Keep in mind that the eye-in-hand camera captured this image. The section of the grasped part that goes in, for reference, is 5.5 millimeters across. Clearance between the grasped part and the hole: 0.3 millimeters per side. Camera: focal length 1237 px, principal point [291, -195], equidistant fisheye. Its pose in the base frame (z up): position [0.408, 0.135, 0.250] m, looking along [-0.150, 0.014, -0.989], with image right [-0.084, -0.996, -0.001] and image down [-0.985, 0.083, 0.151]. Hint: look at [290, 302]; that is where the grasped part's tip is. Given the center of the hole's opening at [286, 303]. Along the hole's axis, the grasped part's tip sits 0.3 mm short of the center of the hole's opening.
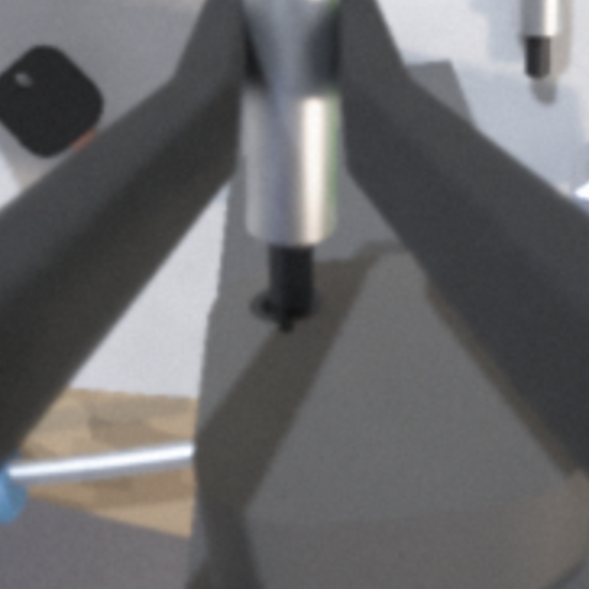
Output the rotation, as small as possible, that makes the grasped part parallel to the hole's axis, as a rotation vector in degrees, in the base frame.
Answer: [0, 0, 5]
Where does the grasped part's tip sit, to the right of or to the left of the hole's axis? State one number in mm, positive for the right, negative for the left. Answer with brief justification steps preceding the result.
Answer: Leading end at [290, 302], hole at [286, 303]
Gap along the axis ≈ 0.3 mm
Pushed straight in, it lands at [290, 304]
Its miss has a component of 4.5 px to the right
Scale that way ≈ 8.25 px/mm
Offset = 4.5 / 8.25 = 0.5 mm
Final answer: 0.5
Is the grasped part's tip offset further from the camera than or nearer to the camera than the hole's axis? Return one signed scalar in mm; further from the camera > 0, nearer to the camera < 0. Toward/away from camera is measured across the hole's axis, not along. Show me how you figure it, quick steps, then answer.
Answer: Leading end at [290, 302], hole at [286, 303]
Gap along the axis ≈ 0.3 mm
Pushed straight in, it lands at [290, 304]
Its miss has a component of 1.3 px nearer to the camera
Scale that way ≈ 4.21 px/mm
Offset = 1.3 / 4.21 = 0.3 mm
Final answer: -0.3
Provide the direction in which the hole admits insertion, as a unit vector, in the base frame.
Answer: [-1.00, 0.00, 0.00]
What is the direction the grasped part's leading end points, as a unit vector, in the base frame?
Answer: [-1.00, 0.09, 0.00]
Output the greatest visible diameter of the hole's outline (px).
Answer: 51 px
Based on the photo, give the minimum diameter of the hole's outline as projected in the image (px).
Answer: 26 px
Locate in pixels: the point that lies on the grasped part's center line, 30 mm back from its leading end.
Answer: [291, 75]
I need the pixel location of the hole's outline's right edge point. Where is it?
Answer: [311, 301]
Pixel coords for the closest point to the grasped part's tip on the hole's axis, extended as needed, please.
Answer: [286, 301]
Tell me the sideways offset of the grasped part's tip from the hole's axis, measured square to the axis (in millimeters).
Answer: 0.6 mm
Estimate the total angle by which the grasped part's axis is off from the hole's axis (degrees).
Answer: 5 deg
